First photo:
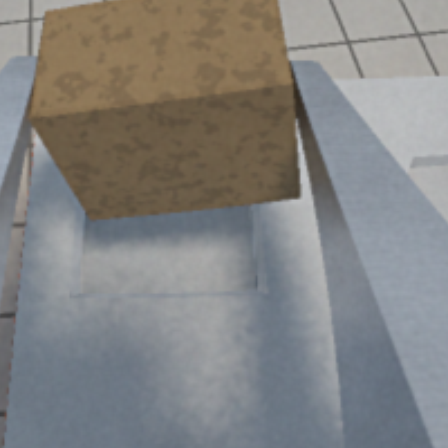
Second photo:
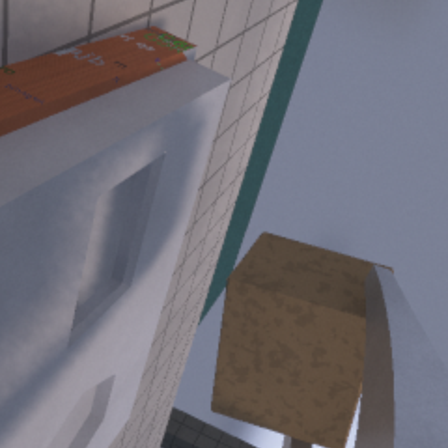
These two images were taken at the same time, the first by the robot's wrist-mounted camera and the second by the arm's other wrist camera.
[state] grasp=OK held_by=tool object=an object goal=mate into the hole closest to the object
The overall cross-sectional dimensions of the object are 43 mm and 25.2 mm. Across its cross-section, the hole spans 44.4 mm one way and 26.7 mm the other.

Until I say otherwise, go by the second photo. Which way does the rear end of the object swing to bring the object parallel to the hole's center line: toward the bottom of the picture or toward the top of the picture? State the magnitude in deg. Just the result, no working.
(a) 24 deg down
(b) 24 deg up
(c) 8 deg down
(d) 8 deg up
c
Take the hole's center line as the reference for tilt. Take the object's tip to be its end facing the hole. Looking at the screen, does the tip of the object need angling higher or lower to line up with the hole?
Higher
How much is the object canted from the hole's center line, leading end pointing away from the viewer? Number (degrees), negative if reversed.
7
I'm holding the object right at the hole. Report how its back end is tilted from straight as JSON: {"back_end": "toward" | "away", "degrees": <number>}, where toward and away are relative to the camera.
{"back_end": "toward", "degrees": 7}
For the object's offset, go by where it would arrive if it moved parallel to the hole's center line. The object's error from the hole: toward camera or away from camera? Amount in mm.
Away from camera, 5.1 mm.
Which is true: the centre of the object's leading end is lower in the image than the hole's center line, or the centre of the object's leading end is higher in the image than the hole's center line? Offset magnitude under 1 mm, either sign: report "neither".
Lower
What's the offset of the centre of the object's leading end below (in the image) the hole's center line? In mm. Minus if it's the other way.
3.1
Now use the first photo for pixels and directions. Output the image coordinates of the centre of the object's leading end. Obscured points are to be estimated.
(193, 160)
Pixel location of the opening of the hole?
(168, 241)
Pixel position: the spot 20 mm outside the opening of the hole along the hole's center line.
(167, 204)
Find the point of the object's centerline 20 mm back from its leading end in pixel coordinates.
(175, 102)
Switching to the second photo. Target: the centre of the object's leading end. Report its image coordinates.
(235, 319)
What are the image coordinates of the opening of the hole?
(117, 249)
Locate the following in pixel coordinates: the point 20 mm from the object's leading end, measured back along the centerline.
(306, 341)
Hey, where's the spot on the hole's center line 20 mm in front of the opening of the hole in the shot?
(185, 282)
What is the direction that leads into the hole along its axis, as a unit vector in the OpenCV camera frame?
[-0.90, -0.43, 0.02]
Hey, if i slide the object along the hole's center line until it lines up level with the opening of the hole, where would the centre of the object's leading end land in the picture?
(116, 263)
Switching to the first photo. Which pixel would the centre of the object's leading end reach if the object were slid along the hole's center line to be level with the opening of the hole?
(190, 235)
